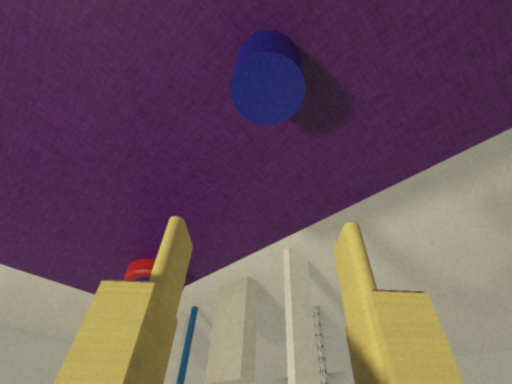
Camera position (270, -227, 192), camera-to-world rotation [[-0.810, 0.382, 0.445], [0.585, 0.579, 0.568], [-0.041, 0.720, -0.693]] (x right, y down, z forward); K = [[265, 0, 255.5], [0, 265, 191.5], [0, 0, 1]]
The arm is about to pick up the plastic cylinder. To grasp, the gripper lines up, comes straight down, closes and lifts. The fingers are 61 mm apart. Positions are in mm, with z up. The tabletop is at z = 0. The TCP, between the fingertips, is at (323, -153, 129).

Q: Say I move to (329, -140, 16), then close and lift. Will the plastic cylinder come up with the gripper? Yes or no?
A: No
